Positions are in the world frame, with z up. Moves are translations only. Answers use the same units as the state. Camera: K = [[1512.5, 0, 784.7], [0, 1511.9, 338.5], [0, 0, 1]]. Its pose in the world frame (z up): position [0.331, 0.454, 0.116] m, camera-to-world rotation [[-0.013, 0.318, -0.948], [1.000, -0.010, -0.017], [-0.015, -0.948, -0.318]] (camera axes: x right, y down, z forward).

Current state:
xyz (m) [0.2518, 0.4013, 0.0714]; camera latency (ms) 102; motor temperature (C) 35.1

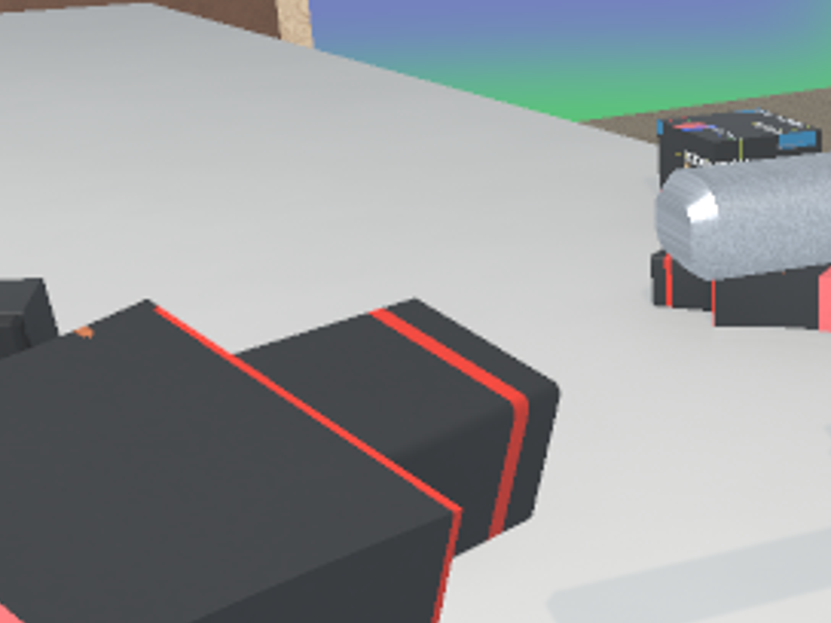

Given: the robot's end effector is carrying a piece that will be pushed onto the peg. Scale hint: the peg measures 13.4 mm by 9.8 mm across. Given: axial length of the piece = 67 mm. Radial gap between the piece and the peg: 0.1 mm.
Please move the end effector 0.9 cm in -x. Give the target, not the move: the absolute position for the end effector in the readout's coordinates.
[0.2428, 0.4013, 0.0714]
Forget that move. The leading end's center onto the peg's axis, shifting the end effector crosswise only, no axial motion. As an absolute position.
[0.2433, 0.3969, 0.0823]
